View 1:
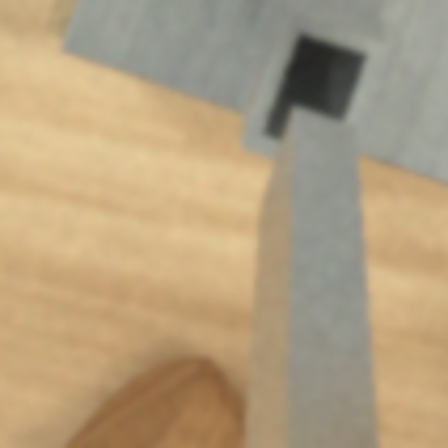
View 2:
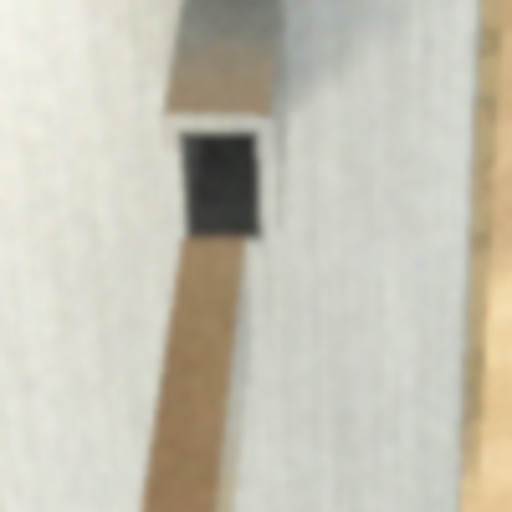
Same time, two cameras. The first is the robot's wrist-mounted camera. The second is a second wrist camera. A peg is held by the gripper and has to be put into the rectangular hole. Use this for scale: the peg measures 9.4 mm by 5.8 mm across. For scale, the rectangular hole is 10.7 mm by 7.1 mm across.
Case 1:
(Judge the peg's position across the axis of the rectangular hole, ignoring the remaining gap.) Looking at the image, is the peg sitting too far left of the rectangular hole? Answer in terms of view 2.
No

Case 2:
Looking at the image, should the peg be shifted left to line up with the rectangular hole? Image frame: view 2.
Yes

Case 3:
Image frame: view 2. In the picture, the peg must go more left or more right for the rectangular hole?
More left
